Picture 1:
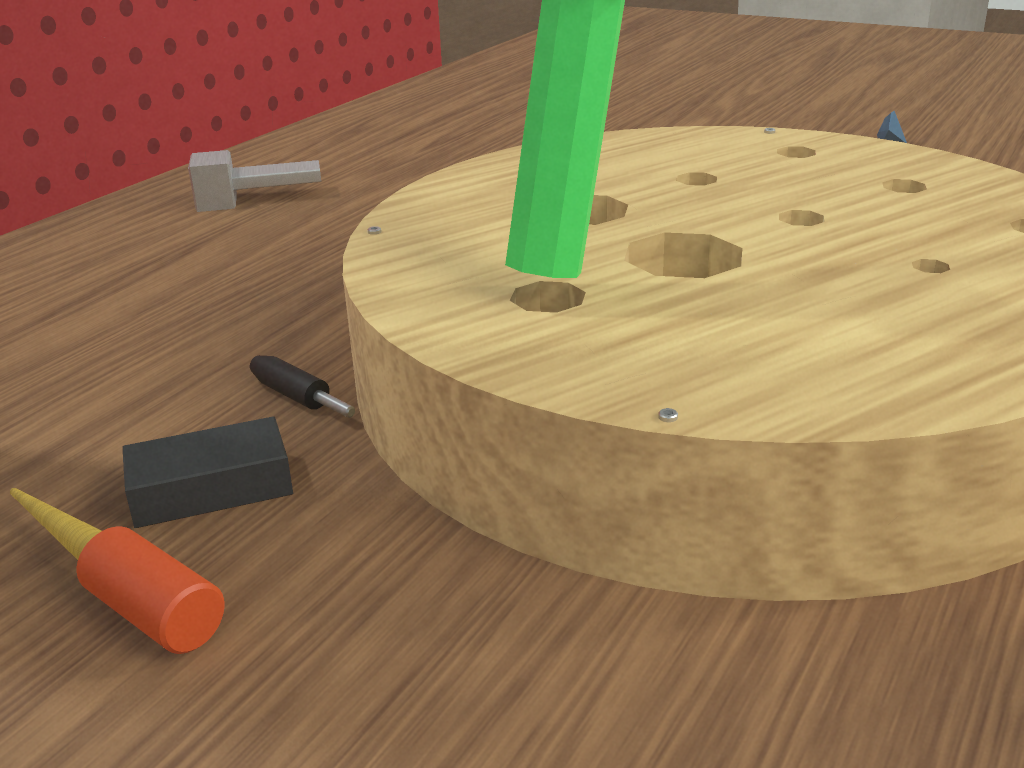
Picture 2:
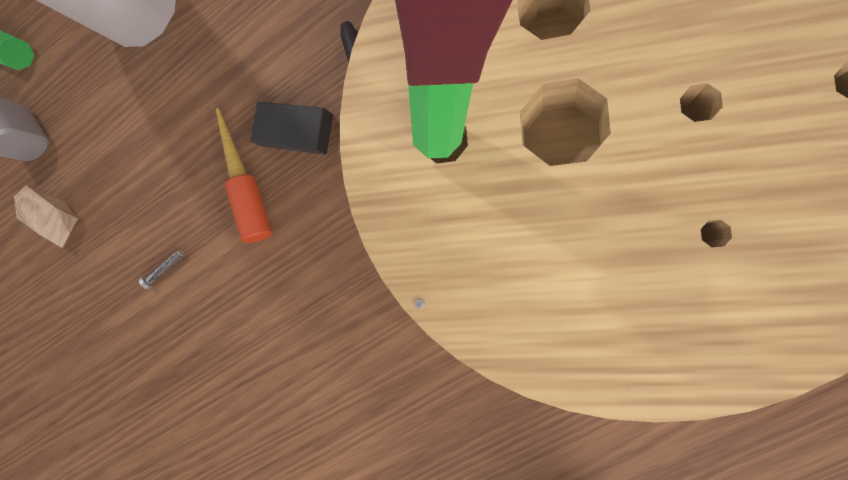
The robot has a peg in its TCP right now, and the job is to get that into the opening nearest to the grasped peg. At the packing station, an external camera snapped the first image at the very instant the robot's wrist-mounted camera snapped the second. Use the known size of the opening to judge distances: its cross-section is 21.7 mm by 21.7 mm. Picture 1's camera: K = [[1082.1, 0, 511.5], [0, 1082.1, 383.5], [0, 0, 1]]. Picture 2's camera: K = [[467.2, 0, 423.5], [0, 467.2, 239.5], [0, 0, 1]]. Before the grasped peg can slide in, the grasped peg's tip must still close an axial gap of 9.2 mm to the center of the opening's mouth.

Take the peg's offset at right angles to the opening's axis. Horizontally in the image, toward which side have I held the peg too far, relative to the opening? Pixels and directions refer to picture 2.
The left.

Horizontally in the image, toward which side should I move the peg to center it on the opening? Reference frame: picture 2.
The right.

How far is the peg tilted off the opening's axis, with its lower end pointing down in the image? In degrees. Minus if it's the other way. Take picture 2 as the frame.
5.8

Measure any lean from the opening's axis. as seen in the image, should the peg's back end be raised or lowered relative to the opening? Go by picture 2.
it should be lowered.

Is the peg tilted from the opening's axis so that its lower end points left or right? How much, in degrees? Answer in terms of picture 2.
14.5 degrees left

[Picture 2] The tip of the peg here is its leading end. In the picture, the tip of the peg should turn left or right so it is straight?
right

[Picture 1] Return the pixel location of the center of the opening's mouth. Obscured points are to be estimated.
(547, 296)

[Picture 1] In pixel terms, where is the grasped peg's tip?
(543, 269)

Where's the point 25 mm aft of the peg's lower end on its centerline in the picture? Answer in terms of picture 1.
(556, 184)

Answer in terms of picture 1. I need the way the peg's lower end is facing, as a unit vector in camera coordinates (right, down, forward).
[-0.14, 0.95, 0.29]

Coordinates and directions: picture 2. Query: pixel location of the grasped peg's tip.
(436, 134)

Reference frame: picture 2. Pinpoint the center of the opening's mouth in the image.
(444, 139)

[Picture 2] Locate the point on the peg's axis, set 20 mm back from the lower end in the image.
(437, 116)

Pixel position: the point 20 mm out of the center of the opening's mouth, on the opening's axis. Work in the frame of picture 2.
(434, 127)

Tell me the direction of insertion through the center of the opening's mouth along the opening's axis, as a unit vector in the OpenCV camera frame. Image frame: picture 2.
[0.26, 0.05, 0.97]

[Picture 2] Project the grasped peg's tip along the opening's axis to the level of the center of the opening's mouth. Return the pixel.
(441, 140)

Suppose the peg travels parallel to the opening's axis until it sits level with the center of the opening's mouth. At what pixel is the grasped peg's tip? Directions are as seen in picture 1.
(543, 297)
